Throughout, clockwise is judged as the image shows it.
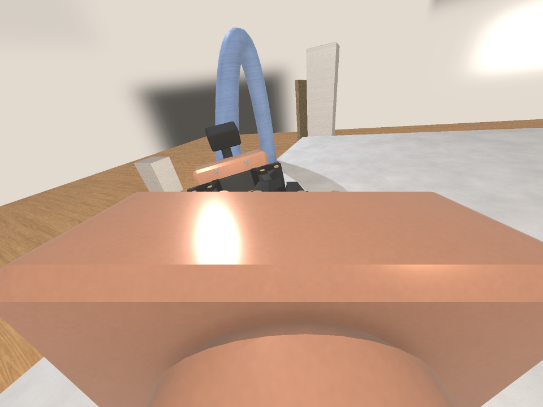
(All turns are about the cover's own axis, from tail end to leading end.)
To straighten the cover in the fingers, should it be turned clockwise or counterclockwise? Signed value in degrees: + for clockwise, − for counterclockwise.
21.6
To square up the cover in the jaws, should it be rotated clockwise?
Yes
